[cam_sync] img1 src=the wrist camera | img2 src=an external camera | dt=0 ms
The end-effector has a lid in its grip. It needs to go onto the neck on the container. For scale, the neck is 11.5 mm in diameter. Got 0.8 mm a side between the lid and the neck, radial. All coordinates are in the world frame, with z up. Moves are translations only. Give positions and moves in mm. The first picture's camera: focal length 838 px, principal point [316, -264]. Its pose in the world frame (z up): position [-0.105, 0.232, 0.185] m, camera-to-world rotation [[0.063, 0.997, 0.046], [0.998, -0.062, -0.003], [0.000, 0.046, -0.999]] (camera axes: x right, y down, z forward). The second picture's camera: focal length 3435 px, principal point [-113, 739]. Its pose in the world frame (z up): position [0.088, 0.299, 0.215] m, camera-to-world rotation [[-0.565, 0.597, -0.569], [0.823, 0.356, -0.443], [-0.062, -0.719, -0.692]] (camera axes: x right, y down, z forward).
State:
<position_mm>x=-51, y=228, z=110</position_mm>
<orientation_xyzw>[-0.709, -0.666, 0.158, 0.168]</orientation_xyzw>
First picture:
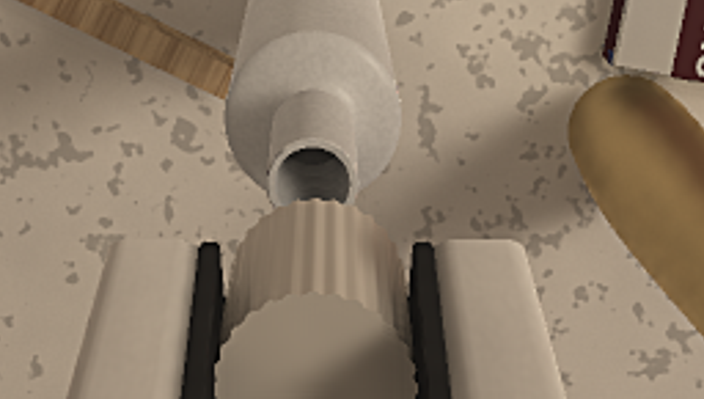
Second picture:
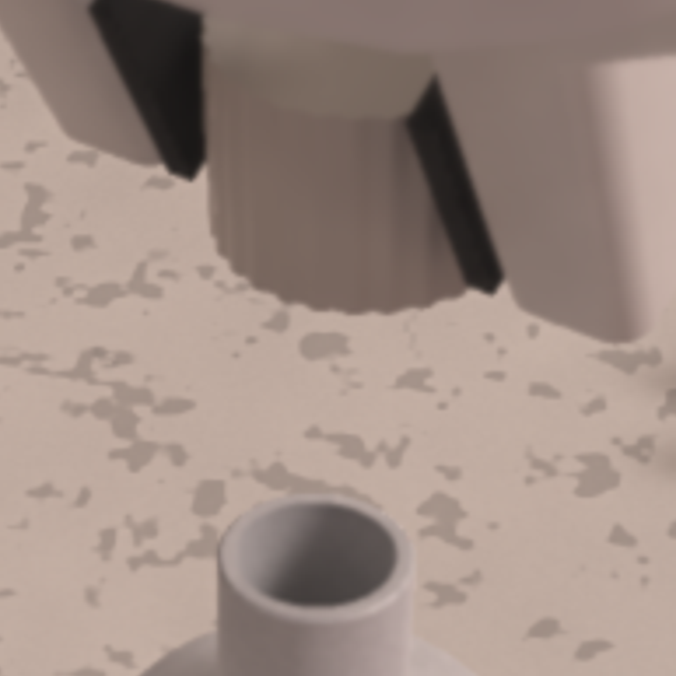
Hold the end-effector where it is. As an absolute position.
x=-51, y=228, z=110
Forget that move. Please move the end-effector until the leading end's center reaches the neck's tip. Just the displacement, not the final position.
x=3, y=-1, z=-22
